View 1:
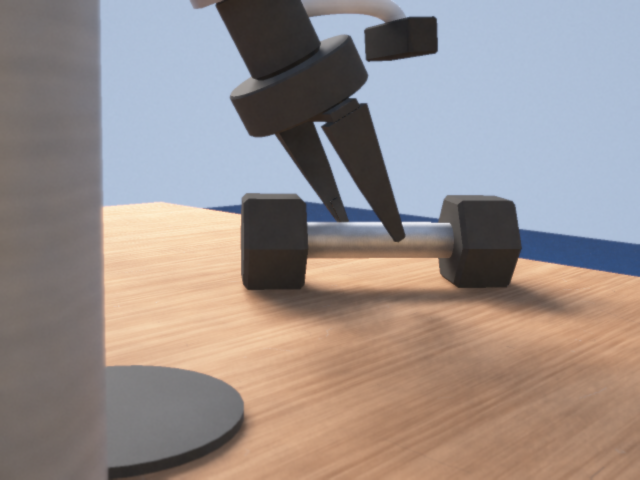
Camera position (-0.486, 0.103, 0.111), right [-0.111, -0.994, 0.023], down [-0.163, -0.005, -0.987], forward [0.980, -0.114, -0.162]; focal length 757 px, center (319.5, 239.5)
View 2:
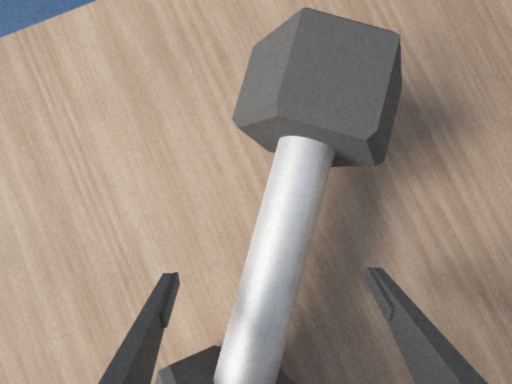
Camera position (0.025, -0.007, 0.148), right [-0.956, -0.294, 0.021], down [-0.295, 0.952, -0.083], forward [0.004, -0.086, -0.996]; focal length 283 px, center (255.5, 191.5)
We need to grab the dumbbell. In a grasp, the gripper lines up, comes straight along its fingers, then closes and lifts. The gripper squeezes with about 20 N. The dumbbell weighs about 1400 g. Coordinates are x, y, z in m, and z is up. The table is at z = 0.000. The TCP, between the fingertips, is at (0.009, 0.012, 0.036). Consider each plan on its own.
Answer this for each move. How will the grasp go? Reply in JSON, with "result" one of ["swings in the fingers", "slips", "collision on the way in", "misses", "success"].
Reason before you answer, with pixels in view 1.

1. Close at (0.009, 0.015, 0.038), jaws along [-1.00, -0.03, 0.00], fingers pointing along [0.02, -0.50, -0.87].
Open fingertips: (355, 219) and (377, 235)
Their height above the table: 0.038 m
Way in: clear.
The fingers overlap it by 0.005 m from their tips.
They meet a corner or a slope.
That's too steep for friction to hold.
Answer: {"result": "slips"}

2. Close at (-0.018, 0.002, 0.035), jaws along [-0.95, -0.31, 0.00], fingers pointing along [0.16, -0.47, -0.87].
Open fingertips: (366, 230) and (423, 247)
Their height above the table: 0.035 m
Way in: a finger hits the dumbbell at (358, 224).
Answer: {"result": "collision on the way in"}
